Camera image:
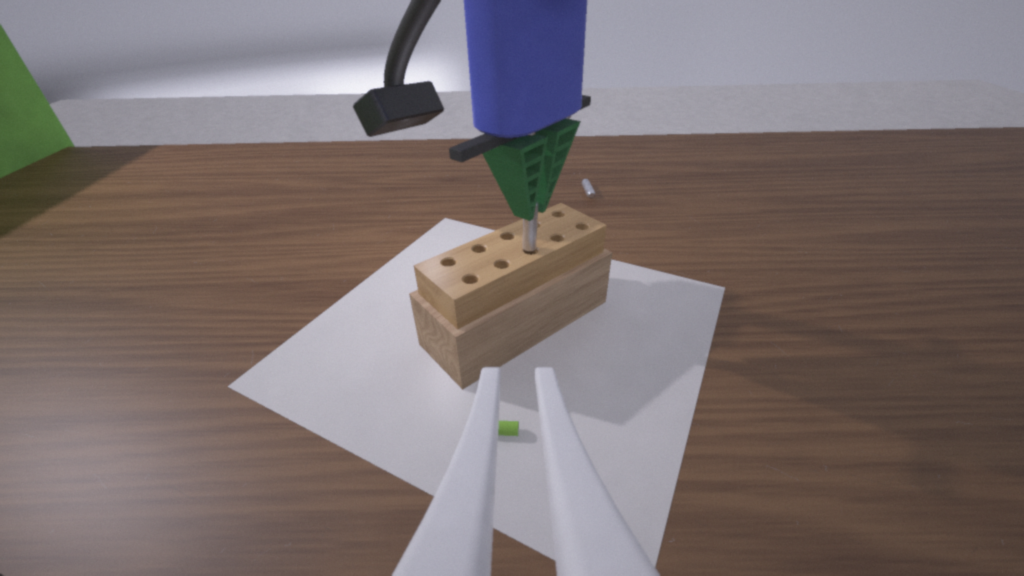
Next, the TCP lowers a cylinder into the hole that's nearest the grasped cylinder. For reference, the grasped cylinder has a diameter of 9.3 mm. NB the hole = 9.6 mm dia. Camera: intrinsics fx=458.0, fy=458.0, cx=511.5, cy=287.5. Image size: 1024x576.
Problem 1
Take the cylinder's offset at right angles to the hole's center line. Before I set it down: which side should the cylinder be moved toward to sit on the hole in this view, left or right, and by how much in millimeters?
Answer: Right, 1.0 millimeters
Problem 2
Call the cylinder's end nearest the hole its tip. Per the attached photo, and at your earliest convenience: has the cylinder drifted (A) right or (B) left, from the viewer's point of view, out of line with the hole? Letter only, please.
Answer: B
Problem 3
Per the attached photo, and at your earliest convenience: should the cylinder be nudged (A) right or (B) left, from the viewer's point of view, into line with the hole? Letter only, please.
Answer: A
